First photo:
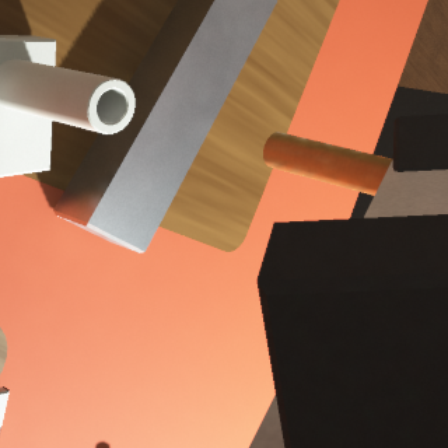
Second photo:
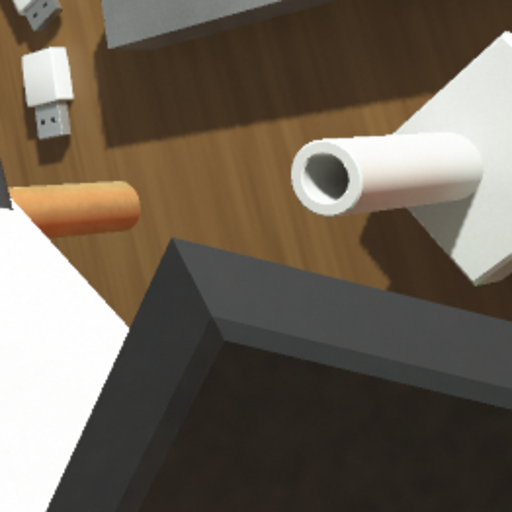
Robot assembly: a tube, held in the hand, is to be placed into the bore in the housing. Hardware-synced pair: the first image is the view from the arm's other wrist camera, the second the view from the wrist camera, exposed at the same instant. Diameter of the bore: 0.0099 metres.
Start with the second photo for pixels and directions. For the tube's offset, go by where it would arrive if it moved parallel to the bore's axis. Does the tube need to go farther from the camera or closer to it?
Farther from the camera, by 1.9 mm.

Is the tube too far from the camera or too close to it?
Too close to the camera, by 1.9 mm.

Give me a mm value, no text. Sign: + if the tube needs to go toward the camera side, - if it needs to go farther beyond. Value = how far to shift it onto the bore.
-1.9

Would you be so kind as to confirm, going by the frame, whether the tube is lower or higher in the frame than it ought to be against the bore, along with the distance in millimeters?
Lower, 1.4 mm

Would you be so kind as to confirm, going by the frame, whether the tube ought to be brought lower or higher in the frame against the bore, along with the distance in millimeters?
Higher, 1.4 mm

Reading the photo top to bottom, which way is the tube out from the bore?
Toward the bottom
